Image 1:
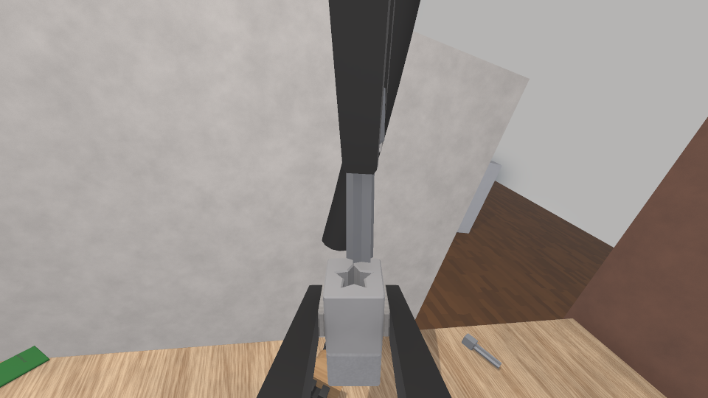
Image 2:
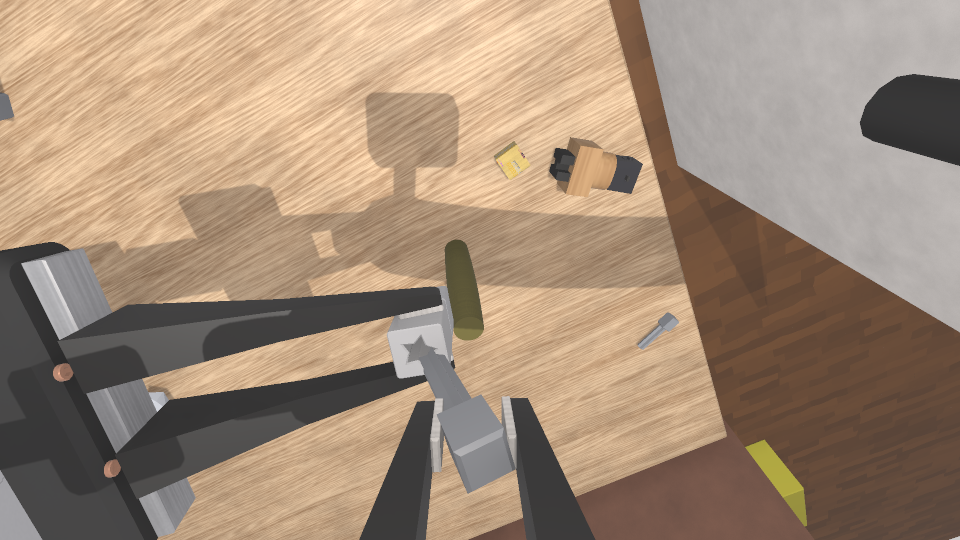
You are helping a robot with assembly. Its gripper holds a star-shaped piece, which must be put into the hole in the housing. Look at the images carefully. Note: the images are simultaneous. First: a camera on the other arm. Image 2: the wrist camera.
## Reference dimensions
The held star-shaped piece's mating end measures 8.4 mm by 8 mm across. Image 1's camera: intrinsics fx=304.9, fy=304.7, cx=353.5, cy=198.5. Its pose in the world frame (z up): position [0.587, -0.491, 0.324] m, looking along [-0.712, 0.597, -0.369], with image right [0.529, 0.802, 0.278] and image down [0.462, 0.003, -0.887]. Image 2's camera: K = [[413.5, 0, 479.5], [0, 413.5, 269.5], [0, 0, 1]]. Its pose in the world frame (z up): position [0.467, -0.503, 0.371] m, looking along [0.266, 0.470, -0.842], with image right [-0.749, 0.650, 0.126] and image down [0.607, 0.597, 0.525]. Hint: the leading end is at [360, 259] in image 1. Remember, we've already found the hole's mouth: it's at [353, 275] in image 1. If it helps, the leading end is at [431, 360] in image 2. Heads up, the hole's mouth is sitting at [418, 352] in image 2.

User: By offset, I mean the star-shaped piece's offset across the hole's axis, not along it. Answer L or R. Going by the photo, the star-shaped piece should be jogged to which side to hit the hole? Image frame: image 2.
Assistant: L
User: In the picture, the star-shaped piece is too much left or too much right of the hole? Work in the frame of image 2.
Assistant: Too much right
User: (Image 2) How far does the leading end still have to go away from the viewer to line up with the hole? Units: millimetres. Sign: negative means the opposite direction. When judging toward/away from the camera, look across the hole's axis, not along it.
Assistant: -0.3
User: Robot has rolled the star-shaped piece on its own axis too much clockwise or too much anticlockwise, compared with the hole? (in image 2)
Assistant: anticlockwise
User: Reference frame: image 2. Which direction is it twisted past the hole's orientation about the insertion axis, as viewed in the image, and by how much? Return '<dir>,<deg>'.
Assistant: counterclockwise,6
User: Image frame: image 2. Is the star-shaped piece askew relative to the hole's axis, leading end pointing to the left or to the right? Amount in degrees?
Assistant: Left, 17 degrees
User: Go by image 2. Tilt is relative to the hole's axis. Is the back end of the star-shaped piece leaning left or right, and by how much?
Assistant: Right, 17°
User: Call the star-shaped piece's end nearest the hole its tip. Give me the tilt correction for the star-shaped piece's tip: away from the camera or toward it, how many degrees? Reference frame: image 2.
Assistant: Toward the camera, 6°
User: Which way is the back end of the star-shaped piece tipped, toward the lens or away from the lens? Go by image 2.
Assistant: Toward the lens
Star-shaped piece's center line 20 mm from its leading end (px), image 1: [360, 193]
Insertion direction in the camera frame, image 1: [0.00, 0.90, 0.43]
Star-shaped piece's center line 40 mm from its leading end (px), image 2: [472, 435]
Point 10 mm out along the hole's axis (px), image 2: [415, 368]
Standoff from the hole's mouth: 3.1 mm
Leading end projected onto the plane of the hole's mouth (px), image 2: [432, 355]
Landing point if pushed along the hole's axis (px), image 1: [360, 267]
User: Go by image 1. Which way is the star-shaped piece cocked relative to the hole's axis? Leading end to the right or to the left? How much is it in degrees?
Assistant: 0 degrees
